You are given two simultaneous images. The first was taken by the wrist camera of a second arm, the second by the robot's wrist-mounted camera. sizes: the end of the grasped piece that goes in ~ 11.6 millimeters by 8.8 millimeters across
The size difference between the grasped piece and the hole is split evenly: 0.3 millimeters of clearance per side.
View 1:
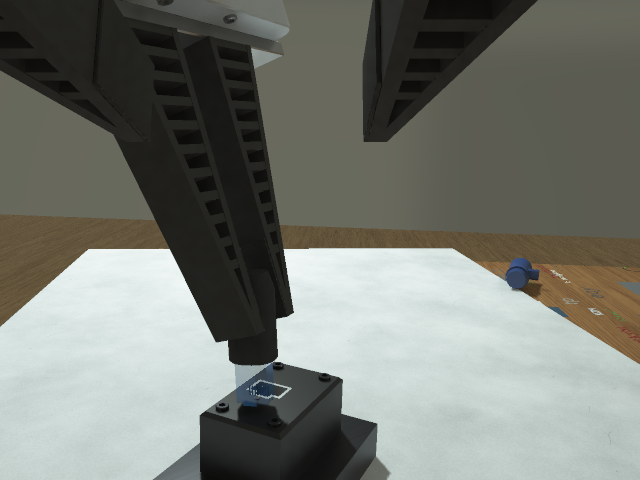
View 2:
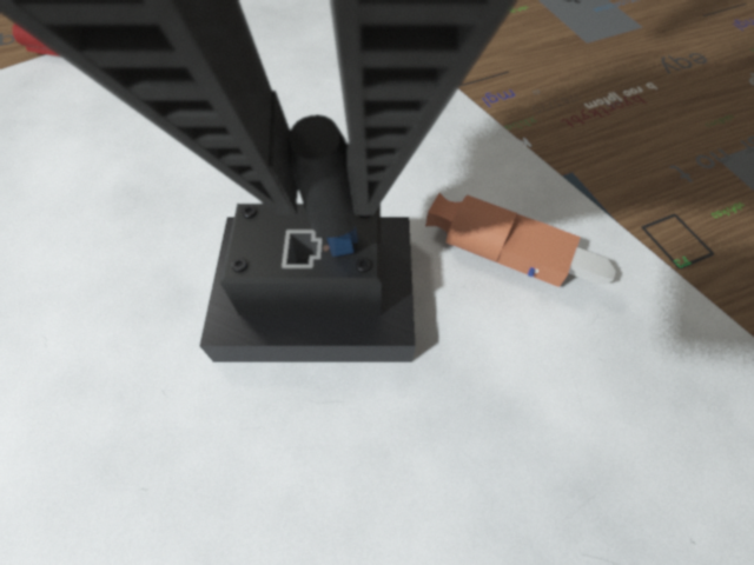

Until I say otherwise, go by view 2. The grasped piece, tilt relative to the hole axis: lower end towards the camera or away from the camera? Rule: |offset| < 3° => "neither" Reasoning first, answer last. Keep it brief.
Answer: If it were straight, the grasped piece would be seen about 36° from end-on
It's seen about 31° from end-on
Its top leans 36 - 31 = 5° towards the camera, so its lower end points away from the camera
=> Away
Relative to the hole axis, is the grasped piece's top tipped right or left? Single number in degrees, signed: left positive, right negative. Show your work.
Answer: Lower end at [340, 239]
30 mm back along its center line: [325, 180]
If it were straight, that would be at [332, 170]
The difference has a component of 8.6 px left
At about 3.88 px/mm, that's 8.6 / 3.88 = 2.2 mm
Its top leans asin(2.2 / 30) = 4° that way, so its lower end points right
=> +4
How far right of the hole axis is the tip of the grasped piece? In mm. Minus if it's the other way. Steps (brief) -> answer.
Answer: Lower end at [340, 239], hole at [299, 248]
Gap along the axis ≈ 1.9 mm
Pushed straight in, it lands at [340, 242]
Its miss has a component of 41.8 px right
Scale that way ≈ 3.16 px/mm
Offset = 41.8 / 3.16 = 13.2 mm
=> +13.2
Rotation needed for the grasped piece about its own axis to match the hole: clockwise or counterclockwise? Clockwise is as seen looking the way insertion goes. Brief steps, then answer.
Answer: Across its lower end, its midline runs from [326, 241] to [353, 236]
Matched to the hole, that would run from [326, 239] to [354, 238]
So it's rolled about 11° counterclockwise
=> Clockwise
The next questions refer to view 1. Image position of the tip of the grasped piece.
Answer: [255, 400]
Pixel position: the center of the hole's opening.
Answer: [269, 388]
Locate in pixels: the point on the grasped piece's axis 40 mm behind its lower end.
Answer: [249, 288]
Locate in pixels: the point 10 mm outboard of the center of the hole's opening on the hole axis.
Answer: [269, 363]
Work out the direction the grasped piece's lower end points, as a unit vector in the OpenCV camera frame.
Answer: [0.04, 0.99, 0.09]
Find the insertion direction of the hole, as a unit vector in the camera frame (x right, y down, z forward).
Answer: [-0.03, 0.98, 0.19]
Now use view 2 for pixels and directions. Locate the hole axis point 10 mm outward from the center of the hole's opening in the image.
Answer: [294, 229]
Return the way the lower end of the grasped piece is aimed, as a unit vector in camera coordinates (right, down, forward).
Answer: [0.05, 0.42, 0.91]
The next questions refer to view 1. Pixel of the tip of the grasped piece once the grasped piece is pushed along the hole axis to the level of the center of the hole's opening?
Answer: [255, 405]
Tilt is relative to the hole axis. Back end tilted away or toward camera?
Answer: away
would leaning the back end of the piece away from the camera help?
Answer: no
